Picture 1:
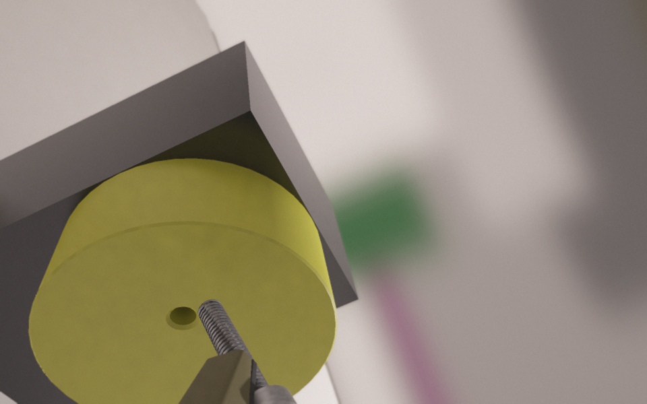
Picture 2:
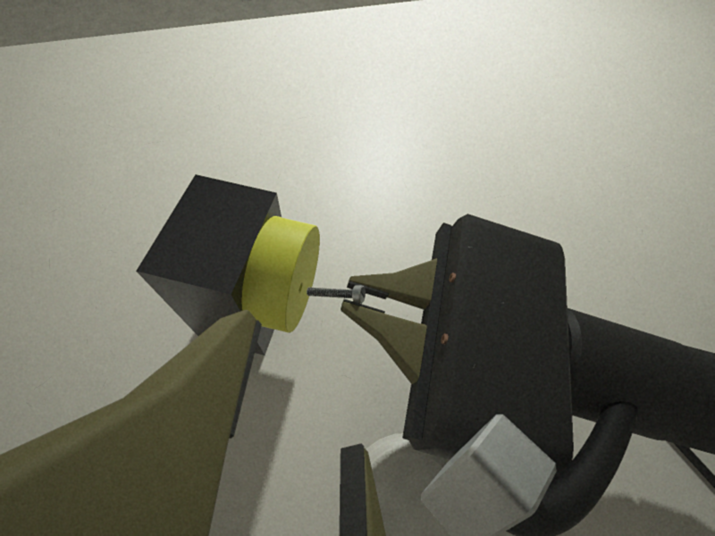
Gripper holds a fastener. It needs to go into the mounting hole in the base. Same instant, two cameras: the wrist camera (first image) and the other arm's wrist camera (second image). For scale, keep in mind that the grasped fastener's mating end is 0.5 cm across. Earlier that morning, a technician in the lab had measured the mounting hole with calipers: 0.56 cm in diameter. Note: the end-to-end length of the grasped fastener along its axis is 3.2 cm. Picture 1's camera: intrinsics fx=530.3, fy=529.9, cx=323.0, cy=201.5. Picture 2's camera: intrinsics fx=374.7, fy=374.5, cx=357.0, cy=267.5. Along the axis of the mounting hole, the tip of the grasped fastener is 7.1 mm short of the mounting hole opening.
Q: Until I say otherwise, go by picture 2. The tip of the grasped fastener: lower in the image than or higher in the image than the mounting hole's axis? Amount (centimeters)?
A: lower, 0.1 cm
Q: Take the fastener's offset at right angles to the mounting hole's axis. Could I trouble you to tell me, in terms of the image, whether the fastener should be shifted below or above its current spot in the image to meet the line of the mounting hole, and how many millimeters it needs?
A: Above, 1 mm
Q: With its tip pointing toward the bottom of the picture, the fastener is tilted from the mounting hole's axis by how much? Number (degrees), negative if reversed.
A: 9
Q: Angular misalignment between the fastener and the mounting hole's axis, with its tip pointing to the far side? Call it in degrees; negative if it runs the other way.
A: 19
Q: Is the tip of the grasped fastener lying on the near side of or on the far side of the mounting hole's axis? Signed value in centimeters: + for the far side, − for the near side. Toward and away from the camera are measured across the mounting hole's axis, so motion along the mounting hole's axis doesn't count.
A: -1.1
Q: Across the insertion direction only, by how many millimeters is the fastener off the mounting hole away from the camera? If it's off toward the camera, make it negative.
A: -11 mm
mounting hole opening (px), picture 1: (182, 318)
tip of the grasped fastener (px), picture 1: (209, 309)
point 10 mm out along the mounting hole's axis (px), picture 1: (179, 355)
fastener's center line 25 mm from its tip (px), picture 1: (256, 396)
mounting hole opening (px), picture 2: (300, 288)
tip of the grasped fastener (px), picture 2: (308, 291)
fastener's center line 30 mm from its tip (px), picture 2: (358, 294)
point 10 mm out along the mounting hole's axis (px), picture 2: (317, 291)
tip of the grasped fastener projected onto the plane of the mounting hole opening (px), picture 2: (296, 288)
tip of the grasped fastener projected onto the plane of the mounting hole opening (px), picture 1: (210, 284)
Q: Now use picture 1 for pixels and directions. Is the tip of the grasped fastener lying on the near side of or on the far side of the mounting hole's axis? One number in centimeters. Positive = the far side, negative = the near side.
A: -1.0
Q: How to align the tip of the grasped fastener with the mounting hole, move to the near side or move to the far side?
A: far side
